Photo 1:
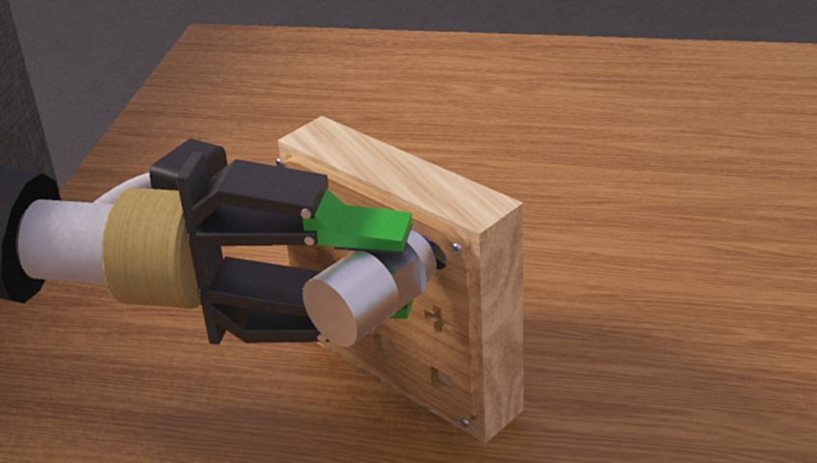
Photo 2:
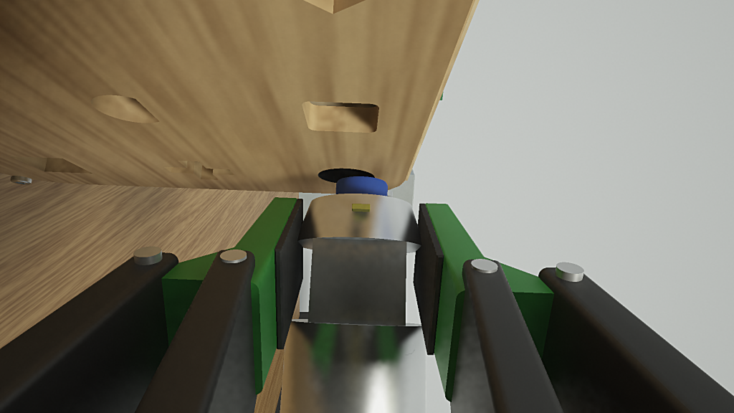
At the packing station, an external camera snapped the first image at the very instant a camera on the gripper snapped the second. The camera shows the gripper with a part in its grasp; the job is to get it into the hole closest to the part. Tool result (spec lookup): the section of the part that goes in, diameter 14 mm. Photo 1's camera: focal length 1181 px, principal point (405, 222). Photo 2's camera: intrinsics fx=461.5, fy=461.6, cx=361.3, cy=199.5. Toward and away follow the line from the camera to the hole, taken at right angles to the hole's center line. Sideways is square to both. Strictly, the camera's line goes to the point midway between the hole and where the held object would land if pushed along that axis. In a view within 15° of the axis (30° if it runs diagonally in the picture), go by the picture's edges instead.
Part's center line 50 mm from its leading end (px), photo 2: (354, 377)
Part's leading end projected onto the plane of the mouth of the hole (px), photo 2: (362, 173)
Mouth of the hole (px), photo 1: (433, 255)
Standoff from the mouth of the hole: 0.0027 m
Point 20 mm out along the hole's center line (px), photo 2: (343, 247)
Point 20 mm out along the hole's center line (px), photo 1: (406, 274)
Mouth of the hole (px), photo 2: (346, 176)
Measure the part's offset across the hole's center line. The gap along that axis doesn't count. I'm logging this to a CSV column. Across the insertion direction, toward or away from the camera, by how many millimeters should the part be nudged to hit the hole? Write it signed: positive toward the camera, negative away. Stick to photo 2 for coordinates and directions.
-3.8
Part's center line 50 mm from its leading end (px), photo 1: (352, 297)
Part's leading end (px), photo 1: (424, 247)
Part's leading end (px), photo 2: (362, 183)
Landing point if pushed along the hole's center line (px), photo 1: (427, 244)
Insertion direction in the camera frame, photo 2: [0.04, -0.97, 0.23]
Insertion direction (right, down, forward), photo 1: [0.68, -0.45, 0.58]
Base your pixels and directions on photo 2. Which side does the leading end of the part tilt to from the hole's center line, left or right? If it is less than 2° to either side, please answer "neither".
neither
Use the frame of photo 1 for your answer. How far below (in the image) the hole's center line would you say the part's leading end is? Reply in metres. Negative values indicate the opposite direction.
-0.0058
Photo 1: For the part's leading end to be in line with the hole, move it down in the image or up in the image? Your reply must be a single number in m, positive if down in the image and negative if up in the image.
0.0058
